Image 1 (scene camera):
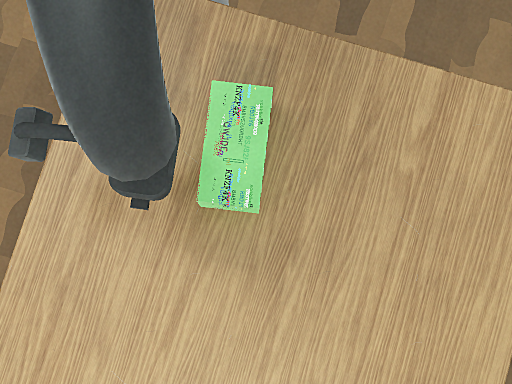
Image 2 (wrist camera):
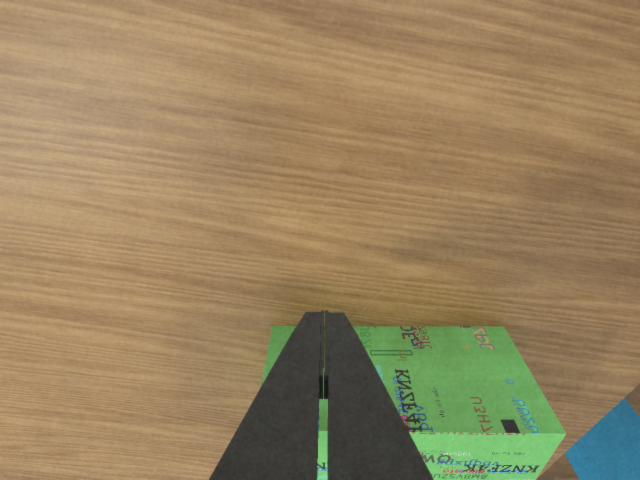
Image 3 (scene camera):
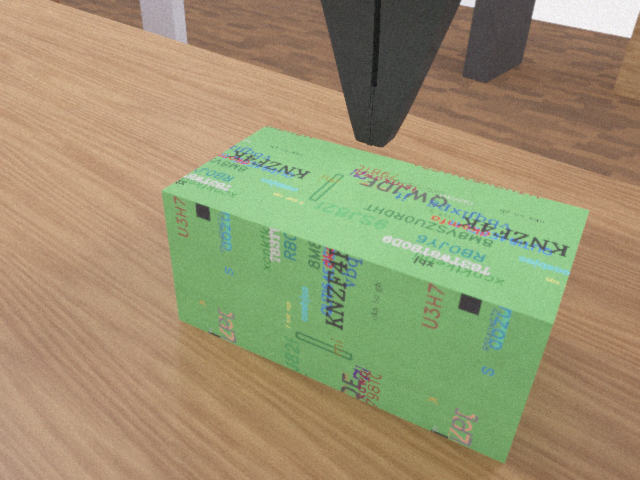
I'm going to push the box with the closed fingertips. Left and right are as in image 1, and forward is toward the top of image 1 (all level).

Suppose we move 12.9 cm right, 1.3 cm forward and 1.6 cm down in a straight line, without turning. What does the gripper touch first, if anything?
The box
